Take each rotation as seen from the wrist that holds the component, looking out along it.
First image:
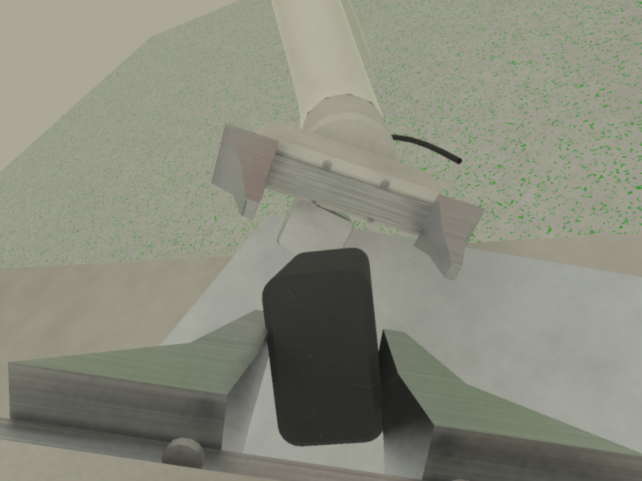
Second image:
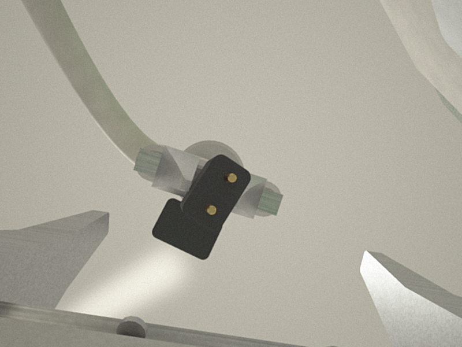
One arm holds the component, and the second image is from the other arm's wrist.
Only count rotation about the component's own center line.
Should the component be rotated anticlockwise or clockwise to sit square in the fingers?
Clockwise
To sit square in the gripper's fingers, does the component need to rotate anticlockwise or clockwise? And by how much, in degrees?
15° clockwise
